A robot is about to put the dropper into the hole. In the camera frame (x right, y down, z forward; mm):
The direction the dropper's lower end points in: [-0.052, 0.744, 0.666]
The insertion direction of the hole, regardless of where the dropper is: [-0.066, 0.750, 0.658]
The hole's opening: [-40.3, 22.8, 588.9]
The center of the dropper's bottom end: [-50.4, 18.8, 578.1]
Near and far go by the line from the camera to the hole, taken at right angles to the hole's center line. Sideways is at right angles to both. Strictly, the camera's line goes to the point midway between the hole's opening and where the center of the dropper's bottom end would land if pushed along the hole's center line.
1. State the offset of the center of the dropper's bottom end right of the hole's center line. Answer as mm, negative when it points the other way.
-11.0
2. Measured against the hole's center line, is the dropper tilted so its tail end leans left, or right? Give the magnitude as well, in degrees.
1° left
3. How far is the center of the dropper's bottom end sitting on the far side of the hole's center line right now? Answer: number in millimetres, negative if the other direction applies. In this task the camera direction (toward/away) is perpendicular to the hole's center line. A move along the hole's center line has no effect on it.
-5.0
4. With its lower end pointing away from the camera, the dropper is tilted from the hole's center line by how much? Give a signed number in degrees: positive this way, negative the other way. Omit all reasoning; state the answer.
1
